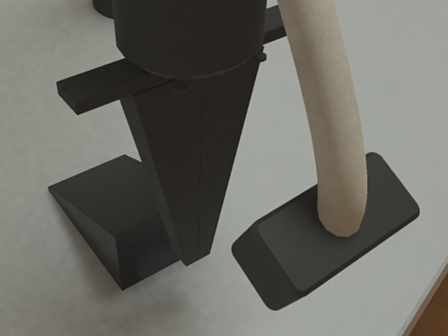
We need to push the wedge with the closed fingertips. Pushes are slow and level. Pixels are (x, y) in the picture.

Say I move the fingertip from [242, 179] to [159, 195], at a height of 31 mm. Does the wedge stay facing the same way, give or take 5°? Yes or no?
No
